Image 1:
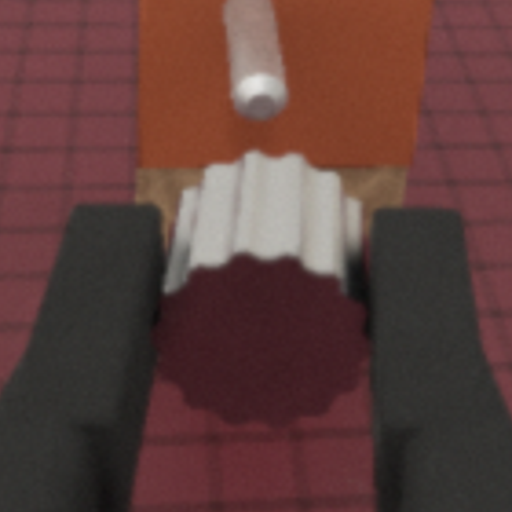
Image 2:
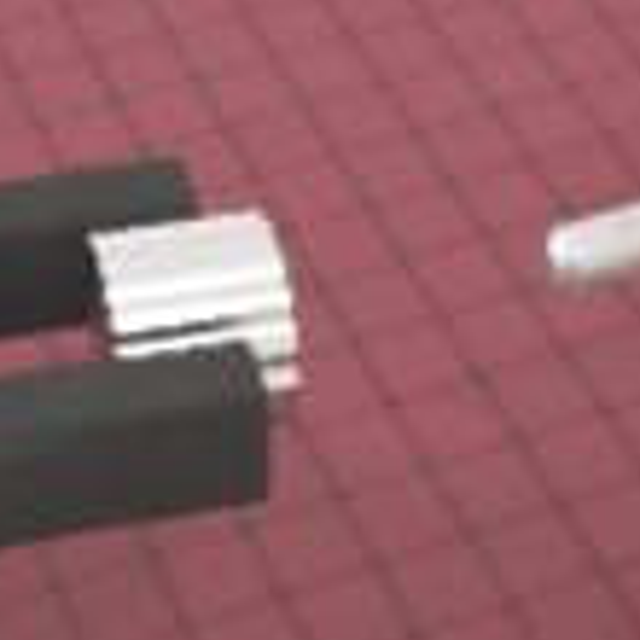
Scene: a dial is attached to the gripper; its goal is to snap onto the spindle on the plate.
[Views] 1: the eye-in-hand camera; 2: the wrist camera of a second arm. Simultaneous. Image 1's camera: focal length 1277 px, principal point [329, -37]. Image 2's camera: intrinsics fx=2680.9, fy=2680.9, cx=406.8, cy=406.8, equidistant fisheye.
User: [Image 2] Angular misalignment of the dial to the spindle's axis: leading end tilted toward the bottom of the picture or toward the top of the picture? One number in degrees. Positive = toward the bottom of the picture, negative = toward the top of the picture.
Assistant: 7.5
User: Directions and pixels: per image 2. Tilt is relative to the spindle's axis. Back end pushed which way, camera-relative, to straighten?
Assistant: Toward the camera.
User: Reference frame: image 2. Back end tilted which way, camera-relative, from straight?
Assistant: Away from the camera.
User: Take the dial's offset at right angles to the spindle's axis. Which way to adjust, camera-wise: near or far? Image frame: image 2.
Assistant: Far.
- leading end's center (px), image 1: [269, 236]
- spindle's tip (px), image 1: [261, 105]
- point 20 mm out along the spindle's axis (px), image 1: [274, 202]
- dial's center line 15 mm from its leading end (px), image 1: [261, 330]
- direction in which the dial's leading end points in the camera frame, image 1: [0.00, -0.39, 0.92]
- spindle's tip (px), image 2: [550, 265]
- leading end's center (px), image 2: [273, 316]
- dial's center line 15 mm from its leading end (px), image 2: [123, 340]
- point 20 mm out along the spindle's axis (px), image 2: [368, 320]
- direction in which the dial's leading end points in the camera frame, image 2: [0.96, -0.16, 0.22]
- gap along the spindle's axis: 29.5 mm
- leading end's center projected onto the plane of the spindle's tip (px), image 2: [545, 236]
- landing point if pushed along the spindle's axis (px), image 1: [250, 86]
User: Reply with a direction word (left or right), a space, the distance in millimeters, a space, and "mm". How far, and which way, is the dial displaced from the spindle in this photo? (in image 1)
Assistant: left 1.0 mm
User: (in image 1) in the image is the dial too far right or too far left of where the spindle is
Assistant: too far left
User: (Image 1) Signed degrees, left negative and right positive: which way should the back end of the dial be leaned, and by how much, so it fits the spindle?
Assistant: +6.7°
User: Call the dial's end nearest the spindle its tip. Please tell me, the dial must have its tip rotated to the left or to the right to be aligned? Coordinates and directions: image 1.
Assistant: To the left.
